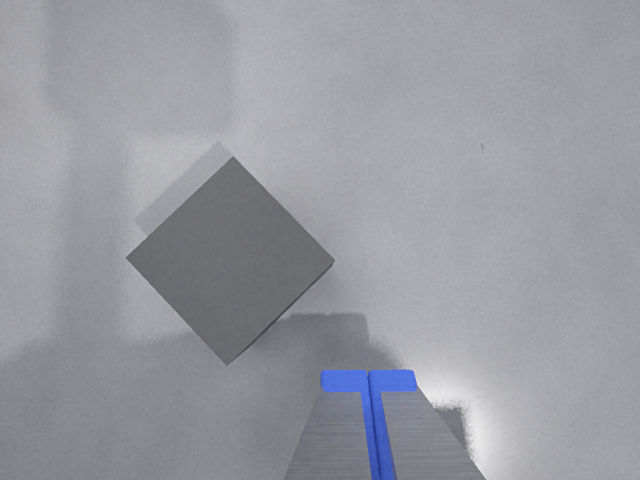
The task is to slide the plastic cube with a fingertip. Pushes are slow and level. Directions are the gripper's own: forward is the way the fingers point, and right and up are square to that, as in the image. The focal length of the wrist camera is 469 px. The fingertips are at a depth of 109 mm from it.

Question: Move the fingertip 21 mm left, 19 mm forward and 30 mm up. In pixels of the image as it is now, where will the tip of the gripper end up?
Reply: (278, 231)

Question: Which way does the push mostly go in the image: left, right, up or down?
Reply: up

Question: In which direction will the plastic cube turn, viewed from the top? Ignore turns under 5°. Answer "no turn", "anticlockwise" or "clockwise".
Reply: anticlockwise
